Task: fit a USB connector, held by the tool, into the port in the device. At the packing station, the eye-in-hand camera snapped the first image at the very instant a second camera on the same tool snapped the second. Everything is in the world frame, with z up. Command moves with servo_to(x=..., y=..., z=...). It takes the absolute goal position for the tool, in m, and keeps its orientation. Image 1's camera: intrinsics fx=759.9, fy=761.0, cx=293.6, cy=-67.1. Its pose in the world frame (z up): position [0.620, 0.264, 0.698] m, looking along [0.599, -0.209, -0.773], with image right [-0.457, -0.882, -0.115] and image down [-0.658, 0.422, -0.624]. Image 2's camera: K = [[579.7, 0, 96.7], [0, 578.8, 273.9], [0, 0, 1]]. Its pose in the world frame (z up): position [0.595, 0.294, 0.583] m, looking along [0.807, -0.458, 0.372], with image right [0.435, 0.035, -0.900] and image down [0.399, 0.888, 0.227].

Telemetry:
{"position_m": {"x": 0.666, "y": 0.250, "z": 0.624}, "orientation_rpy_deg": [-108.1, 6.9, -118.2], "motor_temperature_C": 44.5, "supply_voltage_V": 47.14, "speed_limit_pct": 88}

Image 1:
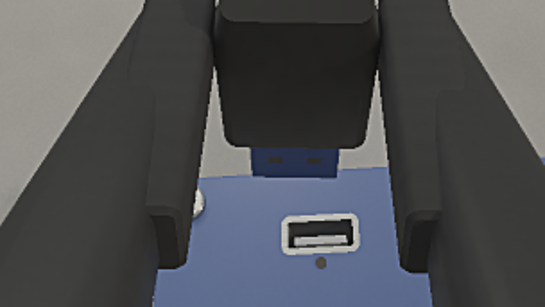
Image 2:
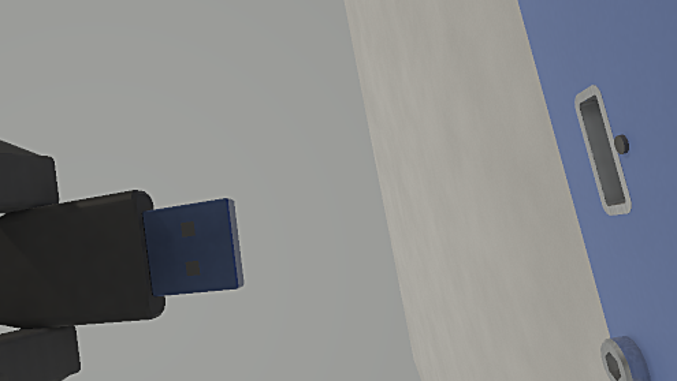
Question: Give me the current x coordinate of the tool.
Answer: 0.666
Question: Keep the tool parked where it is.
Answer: servo_to(x=0.666, y=0.250, z=0.624)
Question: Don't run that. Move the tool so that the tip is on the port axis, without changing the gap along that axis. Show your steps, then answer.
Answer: Now at {"x": 0.666, "y": 0.250, "z": 0.624}
Move by {"x": 0.003, "y": -0.001, "z": 0.000}
x: 0.666 + 0.003 = 0.669
y: 0.250 - 0.001 = 0.249
z: 0.624 + 0.000 = 0.624
Answer: servo_to(x=0.669, y=0.249, z=0.624)
